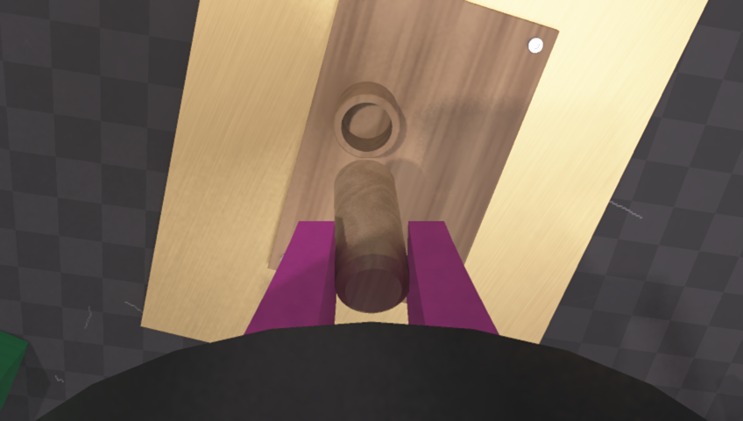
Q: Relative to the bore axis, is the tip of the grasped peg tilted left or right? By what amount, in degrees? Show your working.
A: Tip at (364, 182)
30 mm back along its center line: (370, 261)
If it were straight, that would be at (362, 243)
The difference has a component of 8.9 px right
At about 5.26 px/mm, that's 8.9 / 5.26 = 1.7 mm
Its back end leans asin(1.7 / 30) = 3° that way, so its tip points left
So: left, 3°
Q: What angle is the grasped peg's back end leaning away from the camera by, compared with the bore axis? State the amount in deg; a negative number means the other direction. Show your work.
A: If it were straight, the grasped peg would be seen about 23° from end-on
It's seen about 31° from end-on
Its back end leans 31 - 23 = 8° away from the camera, so its tip points toward the camera
So: 8
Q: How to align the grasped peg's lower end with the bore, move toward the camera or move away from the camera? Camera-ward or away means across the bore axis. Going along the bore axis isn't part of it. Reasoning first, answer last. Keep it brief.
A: Tip at (364, 182), bore at (366, 127)
Gap along the axis ≈ 37.4 mm
Pushed straight in, it lands at (365, 130)
Its miss has a component of 3.4 px away from the camera
Scale that way ≈ 3.42 px/mm
Offset = 3.4 / 3.42 = 1.0 mm
So: toward
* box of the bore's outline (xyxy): [341, 102, 392, 151]
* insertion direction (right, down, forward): [0.00, -0.42, 0.91]
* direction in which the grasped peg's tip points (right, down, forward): [-0.05, -0.54, 0.84]
